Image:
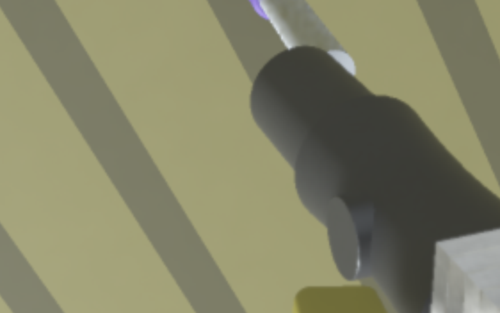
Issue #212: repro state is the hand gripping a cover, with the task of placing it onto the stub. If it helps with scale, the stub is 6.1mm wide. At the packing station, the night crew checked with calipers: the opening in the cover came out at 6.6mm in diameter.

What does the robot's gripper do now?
Swing the cover's back end 10 deg to the left and 4 deg toward the top of the picture, pivoting on its leading end. Shift the cover 5.9 mm to the right and 0.8 mm toward the top of the picture. Then push it straight on.

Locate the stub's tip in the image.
(332, 73)

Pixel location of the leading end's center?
(296, 93)

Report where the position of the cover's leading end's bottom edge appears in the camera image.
(290, 139)

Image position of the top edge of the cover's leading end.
(301, 44)

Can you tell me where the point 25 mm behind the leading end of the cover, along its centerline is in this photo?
(371, 173)

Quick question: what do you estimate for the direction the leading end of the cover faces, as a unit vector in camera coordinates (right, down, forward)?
[-0.19, -0.57, 0.80]

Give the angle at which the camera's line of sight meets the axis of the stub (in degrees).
21 deg

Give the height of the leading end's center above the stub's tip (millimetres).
6.2 mm

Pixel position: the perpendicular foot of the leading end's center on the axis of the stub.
(342, 87)

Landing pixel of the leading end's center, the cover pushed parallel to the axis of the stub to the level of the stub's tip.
(287, 79)
